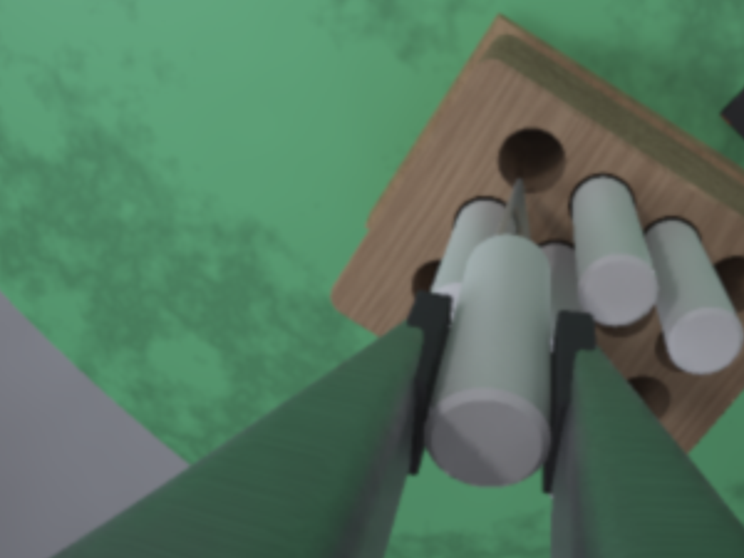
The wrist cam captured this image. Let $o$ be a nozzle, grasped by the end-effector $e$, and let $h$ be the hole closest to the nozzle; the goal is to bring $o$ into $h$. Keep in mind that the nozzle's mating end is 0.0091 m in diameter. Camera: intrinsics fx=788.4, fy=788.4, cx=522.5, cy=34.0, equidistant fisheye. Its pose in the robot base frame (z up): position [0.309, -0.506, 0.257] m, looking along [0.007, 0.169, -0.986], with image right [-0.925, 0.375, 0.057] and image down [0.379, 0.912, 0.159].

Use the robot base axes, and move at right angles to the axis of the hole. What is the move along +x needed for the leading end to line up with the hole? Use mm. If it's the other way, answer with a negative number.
-4
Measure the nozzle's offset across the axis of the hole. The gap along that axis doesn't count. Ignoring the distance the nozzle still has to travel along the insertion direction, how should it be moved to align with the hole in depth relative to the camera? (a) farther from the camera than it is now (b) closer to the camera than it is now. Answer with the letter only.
b
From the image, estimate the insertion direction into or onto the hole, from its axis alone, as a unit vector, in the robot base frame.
[-0.06, 0.09, -0.99]
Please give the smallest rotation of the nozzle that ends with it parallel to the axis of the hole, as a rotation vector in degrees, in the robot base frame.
[0, 0, 0]
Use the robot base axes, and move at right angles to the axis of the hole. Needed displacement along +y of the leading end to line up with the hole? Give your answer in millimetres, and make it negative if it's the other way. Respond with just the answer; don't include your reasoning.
-4
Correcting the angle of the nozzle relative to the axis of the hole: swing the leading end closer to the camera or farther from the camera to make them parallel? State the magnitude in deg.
0 degrees
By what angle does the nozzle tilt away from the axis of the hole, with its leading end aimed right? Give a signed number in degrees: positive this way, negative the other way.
0
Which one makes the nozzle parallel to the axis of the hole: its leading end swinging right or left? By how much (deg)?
0 degrees
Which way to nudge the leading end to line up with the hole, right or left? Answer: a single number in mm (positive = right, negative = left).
2
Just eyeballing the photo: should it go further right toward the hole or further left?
It should go further right.
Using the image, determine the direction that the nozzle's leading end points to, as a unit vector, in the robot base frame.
[-0.06, 0.09, -0.99]
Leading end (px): (519, 182)
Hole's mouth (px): (531, 160)
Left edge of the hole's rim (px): (497, 156)
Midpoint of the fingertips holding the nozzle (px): (500, 344)
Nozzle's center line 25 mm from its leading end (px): (515, 216)
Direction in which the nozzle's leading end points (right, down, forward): [0.03, -0.10, 0.99]
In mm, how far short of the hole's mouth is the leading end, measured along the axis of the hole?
Can't tell exactly from nearly end-on: probably 0 to 9 mm. A look from the side would help.
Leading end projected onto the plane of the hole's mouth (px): (519, 180)
